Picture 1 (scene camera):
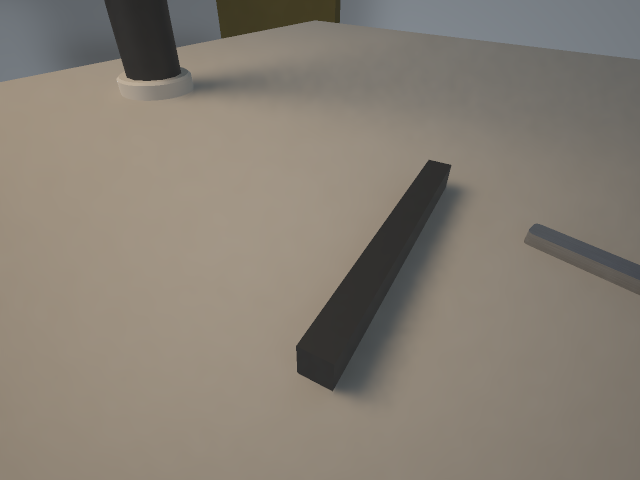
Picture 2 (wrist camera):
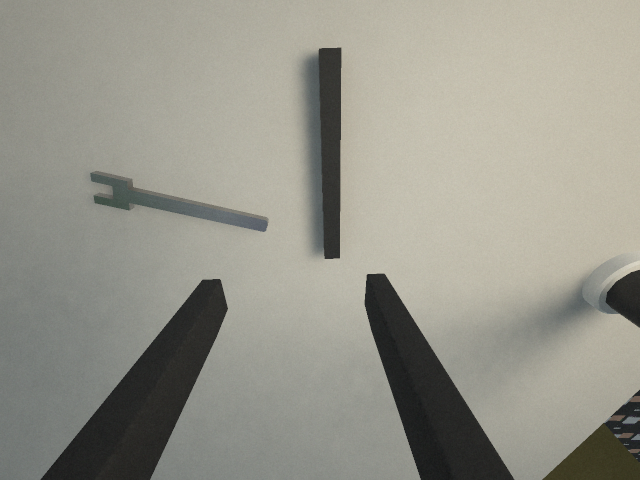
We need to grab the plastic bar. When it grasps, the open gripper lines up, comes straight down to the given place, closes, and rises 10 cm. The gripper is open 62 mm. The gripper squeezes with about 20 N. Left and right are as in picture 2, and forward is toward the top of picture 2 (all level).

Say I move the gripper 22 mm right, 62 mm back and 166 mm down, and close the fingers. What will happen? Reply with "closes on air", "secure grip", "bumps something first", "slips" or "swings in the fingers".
secure grip

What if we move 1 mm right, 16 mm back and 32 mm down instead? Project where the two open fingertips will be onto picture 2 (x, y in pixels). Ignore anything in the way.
(248, 280) and (355, 277)

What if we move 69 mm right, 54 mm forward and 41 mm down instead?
(372, 148) and (499, 145)
